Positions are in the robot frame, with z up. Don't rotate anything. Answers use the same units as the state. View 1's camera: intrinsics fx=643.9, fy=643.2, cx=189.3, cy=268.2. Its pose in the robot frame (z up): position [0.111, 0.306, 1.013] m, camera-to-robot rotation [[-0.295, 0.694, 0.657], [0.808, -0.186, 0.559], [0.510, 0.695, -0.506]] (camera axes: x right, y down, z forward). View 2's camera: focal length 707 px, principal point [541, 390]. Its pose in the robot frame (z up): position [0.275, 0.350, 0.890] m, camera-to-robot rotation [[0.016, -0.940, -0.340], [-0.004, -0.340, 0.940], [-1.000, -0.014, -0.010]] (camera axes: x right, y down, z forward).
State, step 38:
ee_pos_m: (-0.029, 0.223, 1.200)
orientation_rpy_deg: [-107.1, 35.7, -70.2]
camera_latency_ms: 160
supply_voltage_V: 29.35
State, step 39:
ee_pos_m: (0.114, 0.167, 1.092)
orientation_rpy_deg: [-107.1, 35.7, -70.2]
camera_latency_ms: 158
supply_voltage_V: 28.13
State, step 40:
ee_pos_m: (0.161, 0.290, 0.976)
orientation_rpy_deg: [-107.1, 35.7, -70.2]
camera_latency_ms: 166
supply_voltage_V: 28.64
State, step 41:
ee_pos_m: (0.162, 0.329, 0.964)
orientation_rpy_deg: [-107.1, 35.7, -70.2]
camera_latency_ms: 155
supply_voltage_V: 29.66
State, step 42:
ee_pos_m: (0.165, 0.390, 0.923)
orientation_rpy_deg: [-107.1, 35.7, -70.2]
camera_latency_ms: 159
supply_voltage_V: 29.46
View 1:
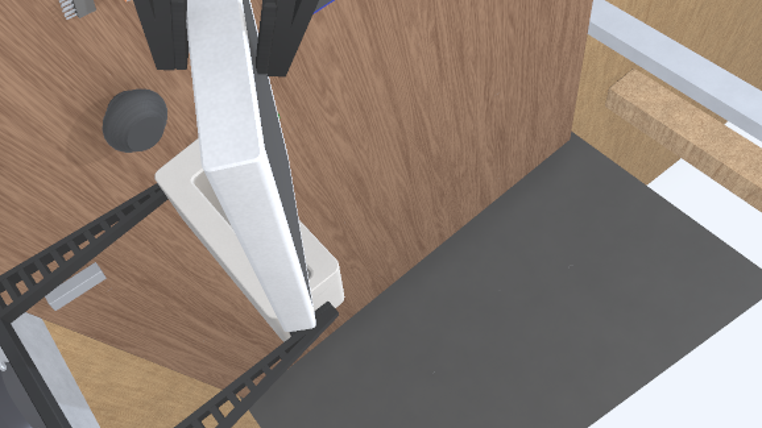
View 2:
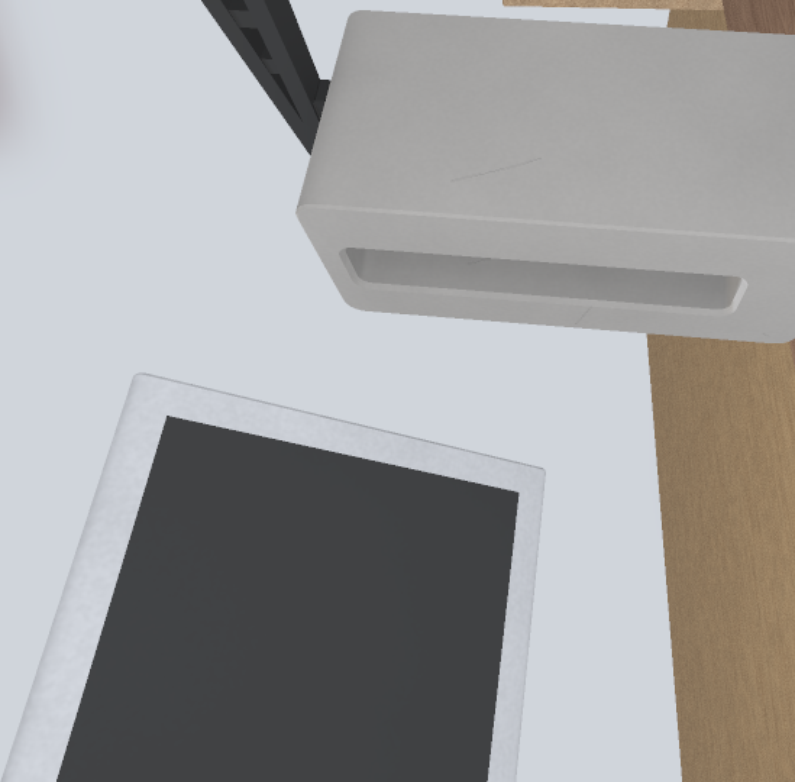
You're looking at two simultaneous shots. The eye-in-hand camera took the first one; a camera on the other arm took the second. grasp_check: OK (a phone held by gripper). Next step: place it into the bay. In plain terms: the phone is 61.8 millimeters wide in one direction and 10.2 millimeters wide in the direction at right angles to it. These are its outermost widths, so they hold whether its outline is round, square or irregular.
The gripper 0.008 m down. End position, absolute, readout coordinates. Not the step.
(0.165, 0.390, 0.915)
